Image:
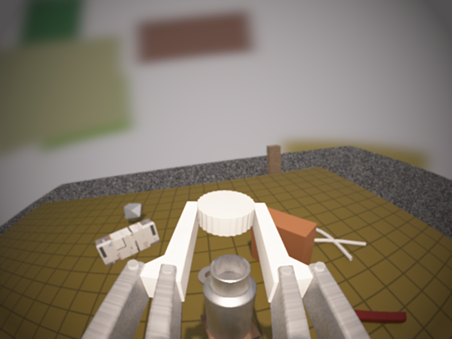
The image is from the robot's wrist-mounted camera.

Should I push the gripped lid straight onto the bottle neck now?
No. Tilt the gripped lid's rear end 4.1° further from the camera, pivoting on its leading end. Shift the gripped lid 3.4 mm to the right and 7.1 mm nearer to the camera. Then guide it straight on.
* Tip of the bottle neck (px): (230, 266)
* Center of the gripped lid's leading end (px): (225, 219)
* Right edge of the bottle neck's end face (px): (249, 266)
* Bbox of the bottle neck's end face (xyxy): [210, 254, 249, 280]
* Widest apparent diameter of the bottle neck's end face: 39 px
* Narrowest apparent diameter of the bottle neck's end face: 26 px
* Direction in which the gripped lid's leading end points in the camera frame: [-0.03, 0.95, 0.32]
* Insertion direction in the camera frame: [0.00, 0.97, 0.25]
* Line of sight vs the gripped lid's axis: 56.4°
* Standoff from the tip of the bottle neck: 36.9 mm
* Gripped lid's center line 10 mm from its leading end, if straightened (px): (225, 205)
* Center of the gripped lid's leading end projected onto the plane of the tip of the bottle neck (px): (225, 260)
